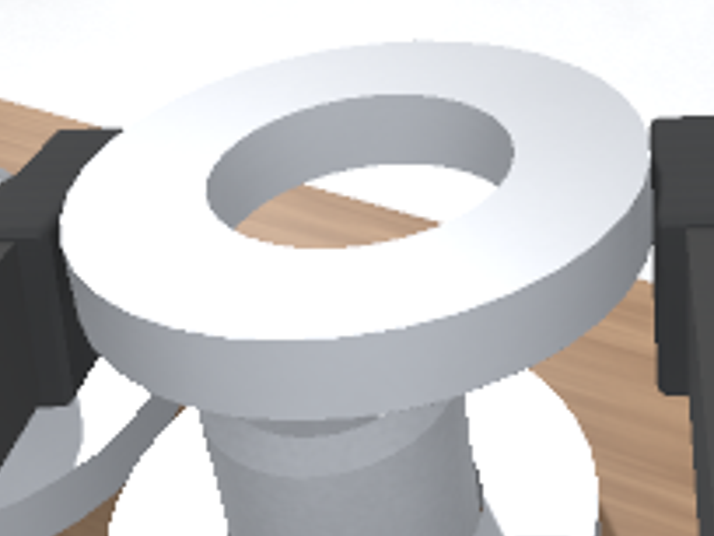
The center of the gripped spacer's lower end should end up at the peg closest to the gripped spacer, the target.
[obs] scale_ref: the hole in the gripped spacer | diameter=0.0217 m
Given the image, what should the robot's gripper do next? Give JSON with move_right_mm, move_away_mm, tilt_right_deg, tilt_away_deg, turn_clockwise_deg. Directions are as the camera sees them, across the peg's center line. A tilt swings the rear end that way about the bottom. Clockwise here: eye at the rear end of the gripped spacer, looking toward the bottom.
{"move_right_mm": -4.8, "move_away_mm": 3.2, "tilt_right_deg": -1, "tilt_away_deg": -9, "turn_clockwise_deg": 0}
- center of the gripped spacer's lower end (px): [372, 239]
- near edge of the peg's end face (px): [338, 433]
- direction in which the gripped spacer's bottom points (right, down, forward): [0.06, 0.92, 0.40]
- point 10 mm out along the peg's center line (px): [307, 258]
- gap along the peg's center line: 1.33 cm
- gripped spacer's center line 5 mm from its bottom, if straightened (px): [363, 185]
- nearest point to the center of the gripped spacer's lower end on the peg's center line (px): [301, 224]
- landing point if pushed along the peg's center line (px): [393, 369]
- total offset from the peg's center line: 0.58 cm
